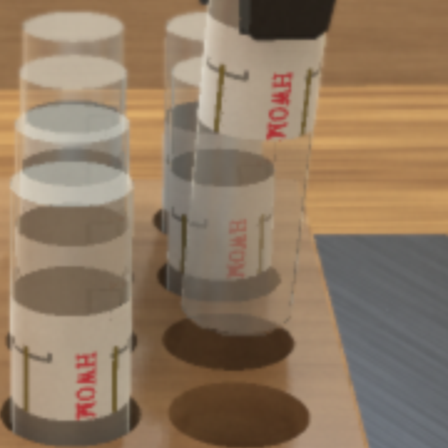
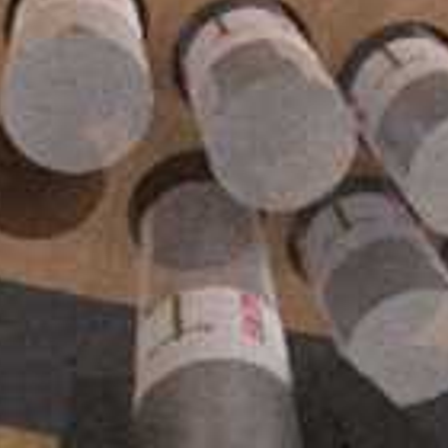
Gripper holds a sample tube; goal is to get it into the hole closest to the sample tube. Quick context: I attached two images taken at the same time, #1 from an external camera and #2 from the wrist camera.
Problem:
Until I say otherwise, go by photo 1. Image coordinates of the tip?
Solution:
[235, 312]

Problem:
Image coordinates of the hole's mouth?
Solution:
[228, 340]

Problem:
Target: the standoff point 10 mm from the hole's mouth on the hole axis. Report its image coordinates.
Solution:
[230, 279]

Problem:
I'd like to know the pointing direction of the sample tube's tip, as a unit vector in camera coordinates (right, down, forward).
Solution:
[-0.04, 0.89, 0.45]

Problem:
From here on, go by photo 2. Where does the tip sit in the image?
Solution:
[200, 231]

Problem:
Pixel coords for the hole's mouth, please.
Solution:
[197, 212]

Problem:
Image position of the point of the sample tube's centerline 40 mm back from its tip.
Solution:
[213, 387]

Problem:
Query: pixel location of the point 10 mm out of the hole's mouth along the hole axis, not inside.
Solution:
[204, 240]

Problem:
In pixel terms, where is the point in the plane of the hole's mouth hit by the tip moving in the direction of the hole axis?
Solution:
[197, 218]

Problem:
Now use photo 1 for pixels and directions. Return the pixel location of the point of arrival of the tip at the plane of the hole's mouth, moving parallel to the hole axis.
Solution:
[234, 340]

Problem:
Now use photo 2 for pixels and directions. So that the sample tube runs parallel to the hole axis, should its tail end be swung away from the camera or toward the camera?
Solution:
toward

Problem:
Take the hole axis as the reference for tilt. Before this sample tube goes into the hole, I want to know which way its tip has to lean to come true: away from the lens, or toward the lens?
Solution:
Away from the lens

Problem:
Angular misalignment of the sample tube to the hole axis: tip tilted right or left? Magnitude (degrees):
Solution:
right, 3.7 degrees

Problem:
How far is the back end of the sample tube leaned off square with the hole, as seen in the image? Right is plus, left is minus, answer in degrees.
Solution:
-3.7°

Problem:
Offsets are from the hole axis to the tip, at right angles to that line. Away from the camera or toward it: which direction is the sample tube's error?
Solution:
Away from the camera.
